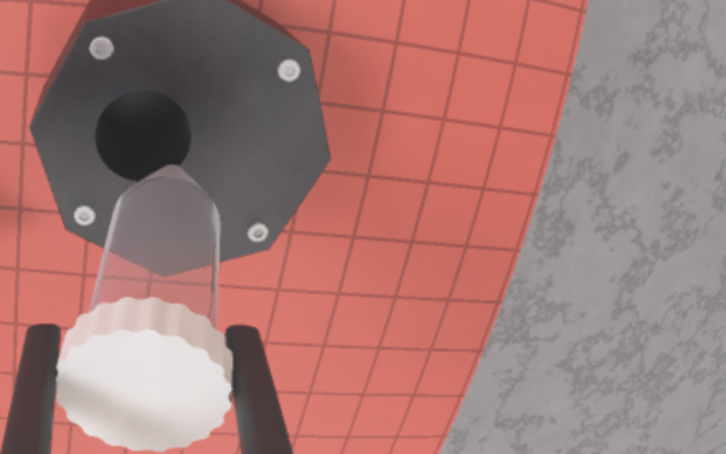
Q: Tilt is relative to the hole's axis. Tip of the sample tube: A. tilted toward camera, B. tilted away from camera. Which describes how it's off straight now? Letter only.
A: A
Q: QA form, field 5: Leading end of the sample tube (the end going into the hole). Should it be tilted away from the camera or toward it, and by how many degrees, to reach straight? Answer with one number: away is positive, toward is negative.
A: 7°
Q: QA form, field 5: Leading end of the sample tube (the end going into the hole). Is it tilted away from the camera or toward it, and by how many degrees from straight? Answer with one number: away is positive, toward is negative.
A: -7°
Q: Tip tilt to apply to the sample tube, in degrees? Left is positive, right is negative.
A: +9°
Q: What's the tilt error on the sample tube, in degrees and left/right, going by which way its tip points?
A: 9° right
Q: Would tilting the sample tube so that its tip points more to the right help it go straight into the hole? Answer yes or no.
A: no
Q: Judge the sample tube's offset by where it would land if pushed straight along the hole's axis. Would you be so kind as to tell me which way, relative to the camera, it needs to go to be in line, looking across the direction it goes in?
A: Toward the camera
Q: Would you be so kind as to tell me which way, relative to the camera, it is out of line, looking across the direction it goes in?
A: Away from the camera
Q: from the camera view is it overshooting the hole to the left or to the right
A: to the right
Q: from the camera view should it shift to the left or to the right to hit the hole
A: to the left
